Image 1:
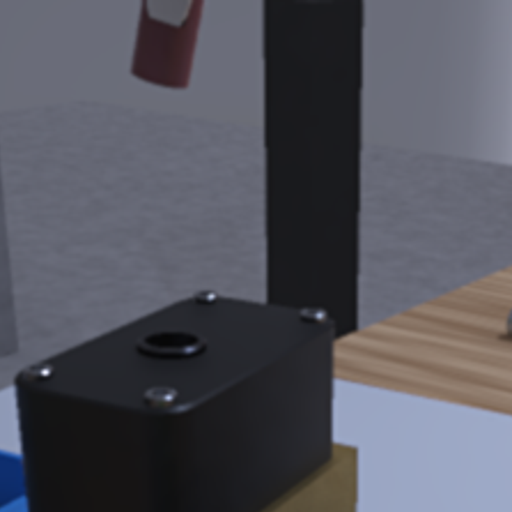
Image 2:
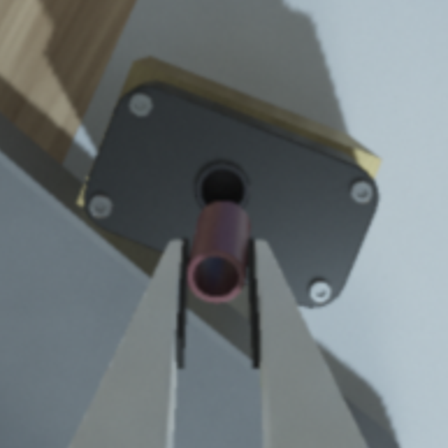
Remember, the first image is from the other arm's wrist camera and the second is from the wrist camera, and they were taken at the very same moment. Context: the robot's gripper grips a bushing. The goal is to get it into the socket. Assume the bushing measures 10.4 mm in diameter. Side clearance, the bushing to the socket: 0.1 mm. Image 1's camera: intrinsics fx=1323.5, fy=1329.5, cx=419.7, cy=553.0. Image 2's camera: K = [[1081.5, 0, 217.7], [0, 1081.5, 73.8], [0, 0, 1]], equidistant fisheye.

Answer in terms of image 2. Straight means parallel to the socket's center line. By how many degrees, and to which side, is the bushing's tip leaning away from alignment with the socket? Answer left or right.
4 degrees, right
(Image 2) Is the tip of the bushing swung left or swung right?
It's swung right.
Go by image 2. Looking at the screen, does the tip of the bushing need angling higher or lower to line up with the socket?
Lower
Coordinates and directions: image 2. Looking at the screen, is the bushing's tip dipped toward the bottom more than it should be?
No
